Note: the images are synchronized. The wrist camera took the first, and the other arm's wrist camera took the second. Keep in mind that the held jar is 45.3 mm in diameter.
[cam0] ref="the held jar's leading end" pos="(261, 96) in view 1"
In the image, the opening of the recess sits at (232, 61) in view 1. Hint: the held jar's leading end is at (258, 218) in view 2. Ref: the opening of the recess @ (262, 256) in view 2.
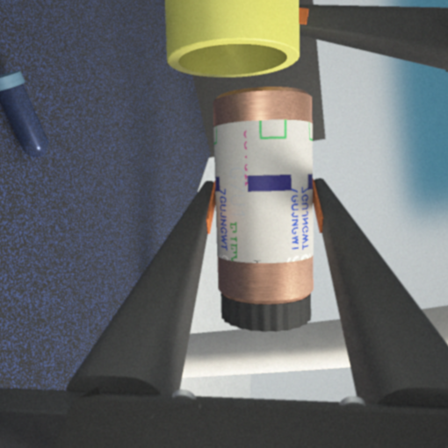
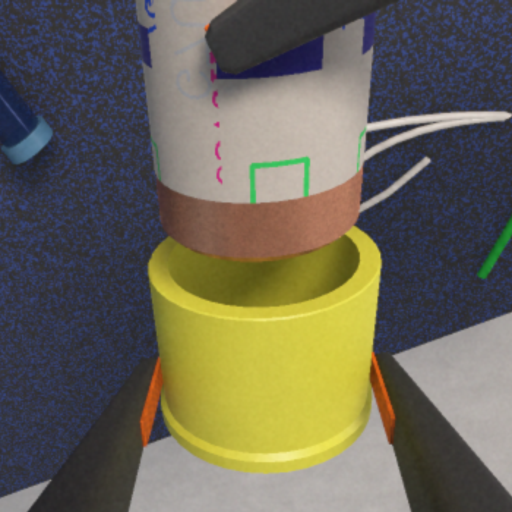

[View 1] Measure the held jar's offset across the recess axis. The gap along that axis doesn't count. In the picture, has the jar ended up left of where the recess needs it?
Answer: No
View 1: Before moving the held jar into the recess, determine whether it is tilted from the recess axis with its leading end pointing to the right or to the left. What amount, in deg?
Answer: 0°
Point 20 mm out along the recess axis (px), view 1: (233, 105)
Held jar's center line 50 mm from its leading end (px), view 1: (263, 204)
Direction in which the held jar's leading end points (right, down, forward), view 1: [-0.03, -1.00, -0.08]
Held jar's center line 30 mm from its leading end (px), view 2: (256, 80)
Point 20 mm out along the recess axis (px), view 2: (261, 182)
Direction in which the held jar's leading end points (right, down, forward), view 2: [0.08, 0.77, 0.63]
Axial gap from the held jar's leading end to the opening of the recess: 16.7 mm
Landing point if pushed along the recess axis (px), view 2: (259, 281)
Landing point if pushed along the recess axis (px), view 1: (261, 60)
